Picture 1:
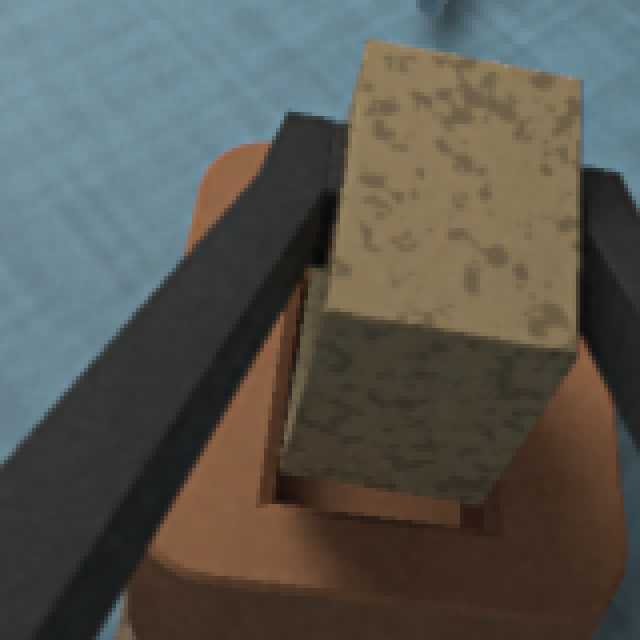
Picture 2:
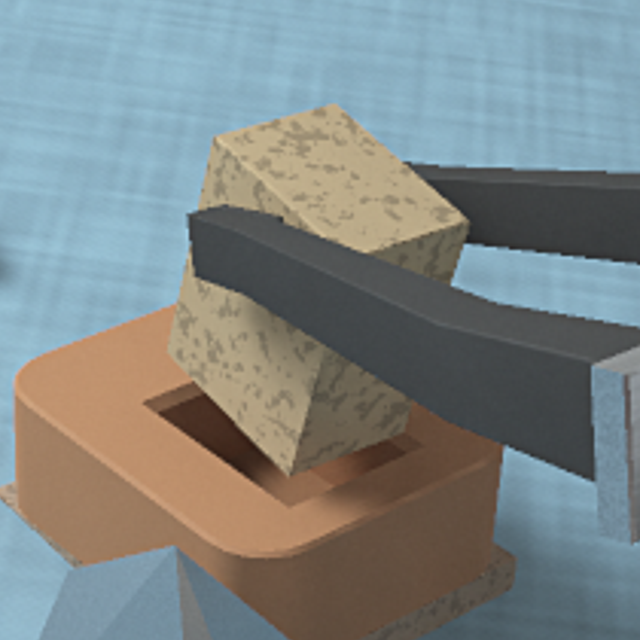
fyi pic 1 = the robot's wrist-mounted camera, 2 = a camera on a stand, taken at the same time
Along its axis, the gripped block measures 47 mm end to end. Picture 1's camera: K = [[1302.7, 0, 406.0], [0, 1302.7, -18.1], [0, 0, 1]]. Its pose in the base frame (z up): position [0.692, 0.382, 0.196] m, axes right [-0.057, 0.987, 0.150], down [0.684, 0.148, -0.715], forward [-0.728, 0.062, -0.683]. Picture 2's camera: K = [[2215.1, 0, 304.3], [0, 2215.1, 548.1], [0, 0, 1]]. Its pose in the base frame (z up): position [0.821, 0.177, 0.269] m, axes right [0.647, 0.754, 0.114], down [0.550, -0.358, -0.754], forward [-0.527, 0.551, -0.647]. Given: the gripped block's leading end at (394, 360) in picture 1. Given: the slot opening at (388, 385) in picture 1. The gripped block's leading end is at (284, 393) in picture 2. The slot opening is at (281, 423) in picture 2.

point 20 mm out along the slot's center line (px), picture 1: (410, 295)
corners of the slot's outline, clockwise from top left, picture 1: (304, 269), (484, 293), (486, 521), (274, 495)
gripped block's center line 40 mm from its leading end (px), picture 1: (453, 214)
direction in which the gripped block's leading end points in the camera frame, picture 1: [-0.18, 0.63, 0.75]
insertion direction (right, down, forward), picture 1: [-0.15, 0.78, 0.61]
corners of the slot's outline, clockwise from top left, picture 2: (156, 403), (273, 355), (409, 444), (290, 498)
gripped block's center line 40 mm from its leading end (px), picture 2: (333, 210)
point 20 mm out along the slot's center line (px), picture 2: (286, 326)
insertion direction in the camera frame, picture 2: [-0.05, 0.80, 0.59]
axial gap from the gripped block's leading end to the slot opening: 6.6 mm
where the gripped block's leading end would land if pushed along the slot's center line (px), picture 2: (282, 425)
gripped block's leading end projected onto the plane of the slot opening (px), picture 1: (387, 388)

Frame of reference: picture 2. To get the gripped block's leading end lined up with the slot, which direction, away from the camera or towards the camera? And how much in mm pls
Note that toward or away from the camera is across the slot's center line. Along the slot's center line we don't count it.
away, 0.4 mm

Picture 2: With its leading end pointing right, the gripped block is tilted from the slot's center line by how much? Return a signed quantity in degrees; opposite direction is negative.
-9.3

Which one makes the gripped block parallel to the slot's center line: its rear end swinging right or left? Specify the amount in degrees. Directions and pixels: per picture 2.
left, 9.3°

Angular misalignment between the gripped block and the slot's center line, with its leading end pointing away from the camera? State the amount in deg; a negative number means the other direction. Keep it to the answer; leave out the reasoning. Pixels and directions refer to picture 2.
+7.4

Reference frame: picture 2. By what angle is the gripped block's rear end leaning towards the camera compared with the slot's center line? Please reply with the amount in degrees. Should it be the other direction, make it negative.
+7.4

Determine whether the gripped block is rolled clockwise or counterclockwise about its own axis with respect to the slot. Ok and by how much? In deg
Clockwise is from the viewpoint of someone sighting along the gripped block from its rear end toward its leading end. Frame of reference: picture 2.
clockwise, 1.3°

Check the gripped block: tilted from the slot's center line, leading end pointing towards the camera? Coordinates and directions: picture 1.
no

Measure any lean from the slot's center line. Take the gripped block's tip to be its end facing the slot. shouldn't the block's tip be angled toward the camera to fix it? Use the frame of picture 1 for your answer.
yes
